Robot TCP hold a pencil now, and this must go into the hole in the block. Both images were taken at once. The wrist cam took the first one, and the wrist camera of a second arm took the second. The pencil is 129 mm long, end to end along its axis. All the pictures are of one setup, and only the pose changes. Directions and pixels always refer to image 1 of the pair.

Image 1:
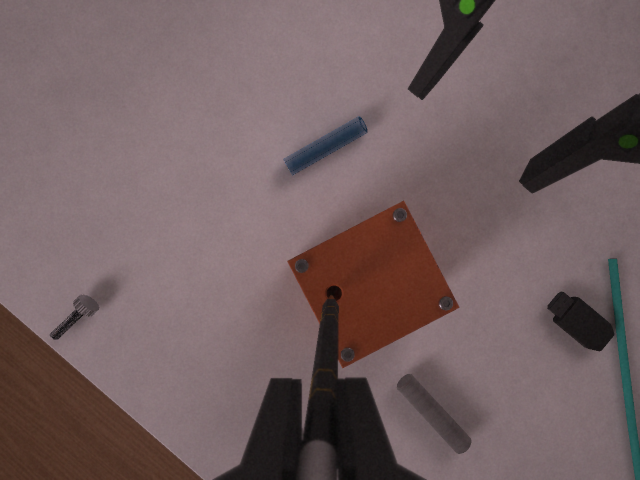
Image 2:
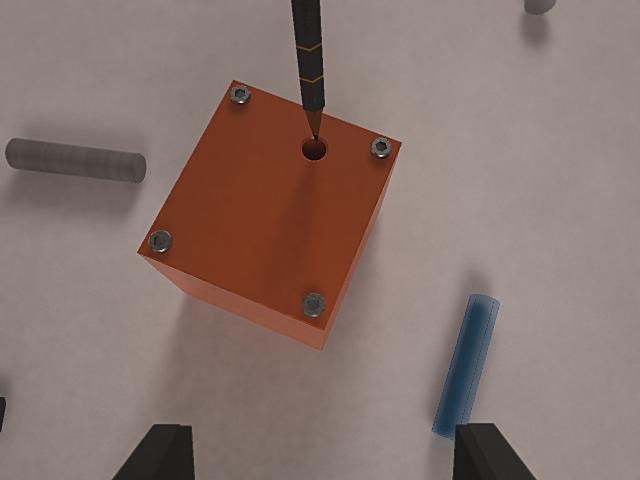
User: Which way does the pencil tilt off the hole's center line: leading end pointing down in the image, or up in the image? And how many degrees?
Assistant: Up, 8°

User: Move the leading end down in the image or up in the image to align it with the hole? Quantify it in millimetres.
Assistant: Up, 1 mm
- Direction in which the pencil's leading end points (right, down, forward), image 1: [0.05, -0.13, 0.99]

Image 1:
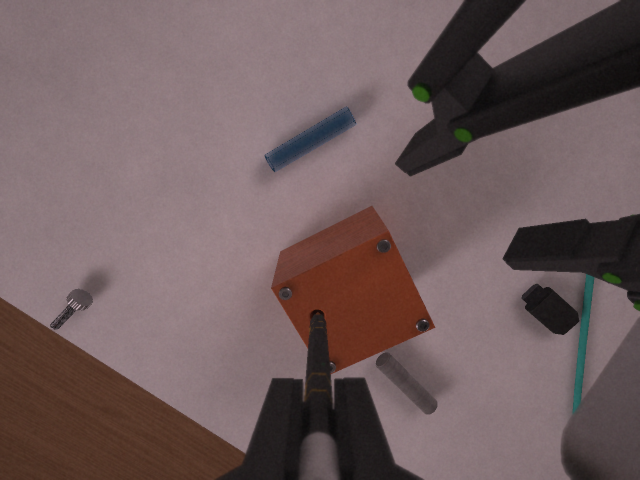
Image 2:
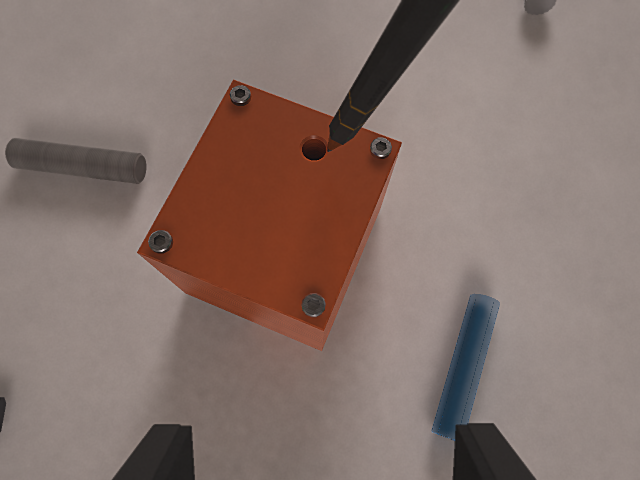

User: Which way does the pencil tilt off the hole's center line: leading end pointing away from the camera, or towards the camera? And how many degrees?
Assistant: Away, 15°

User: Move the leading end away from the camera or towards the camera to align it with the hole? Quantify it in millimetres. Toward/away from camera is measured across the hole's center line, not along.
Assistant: Away, 7 mm
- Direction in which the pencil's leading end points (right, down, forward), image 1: [-0.01, -0.04, 1.00]
